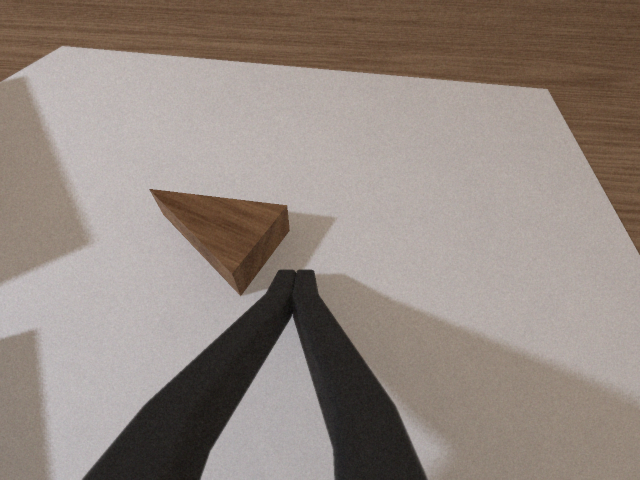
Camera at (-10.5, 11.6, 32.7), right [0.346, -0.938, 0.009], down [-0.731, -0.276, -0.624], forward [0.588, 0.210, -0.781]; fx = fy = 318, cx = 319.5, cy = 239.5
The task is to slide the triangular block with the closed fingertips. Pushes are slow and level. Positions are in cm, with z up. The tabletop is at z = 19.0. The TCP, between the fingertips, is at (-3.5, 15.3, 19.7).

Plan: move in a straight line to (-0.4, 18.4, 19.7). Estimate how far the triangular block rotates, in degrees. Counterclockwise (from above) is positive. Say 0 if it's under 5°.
20

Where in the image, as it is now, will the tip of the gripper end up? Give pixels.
(265, 219)

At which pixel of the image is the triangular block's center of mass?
(225, 232)

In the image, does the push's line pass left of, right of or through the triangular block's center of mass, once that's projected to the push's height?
Right of it
